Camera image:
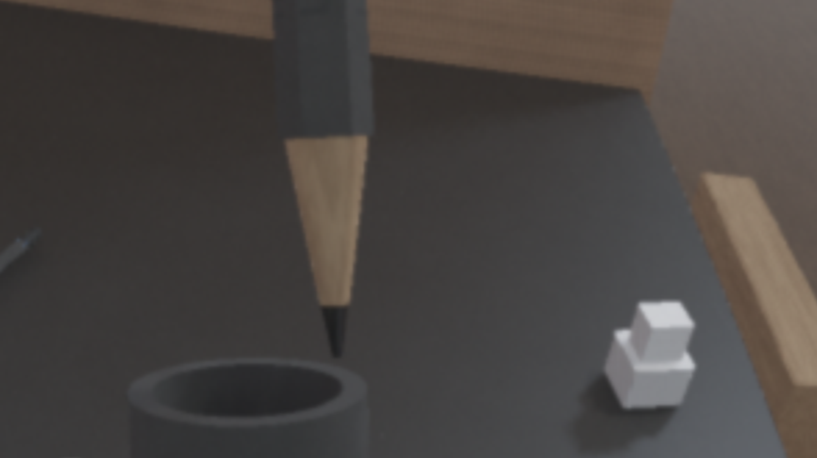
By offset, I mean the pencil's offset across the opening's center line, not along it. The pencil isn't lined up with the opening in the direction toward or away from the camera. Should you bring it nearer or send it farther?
Nearer

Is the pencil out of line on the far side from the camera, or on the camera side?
On the far side from the camera, 1.3 mm.

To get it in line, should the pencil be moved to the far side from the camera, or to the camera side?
To the camera side, 1.3 mm.

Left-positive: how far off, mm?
-6.9 mm
